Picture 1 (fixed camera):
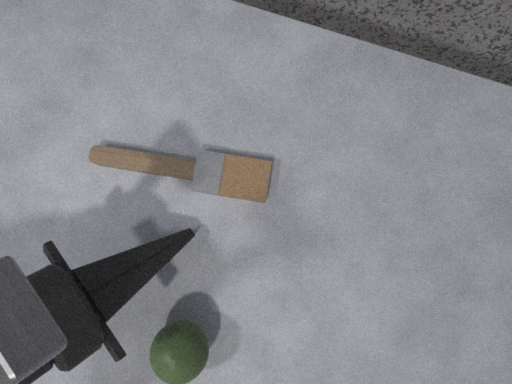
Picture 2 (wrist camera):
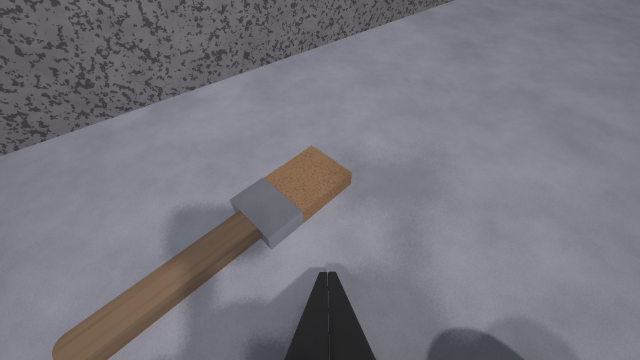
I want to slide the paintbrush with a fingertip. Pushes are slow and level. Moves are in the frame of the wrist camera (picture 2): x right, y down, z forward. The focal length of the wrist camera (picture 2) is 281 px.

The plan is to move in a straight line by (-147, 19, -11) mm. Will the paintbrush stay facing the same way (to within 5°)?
No

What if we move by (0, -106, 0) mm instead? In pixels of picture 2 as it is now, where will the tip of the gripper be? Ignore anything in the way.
(327, 78)

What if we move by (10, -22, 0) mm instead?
(348, 242)

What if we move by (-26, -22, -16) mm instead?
(271, 250)

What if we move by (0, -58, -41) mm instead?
(331, 169)
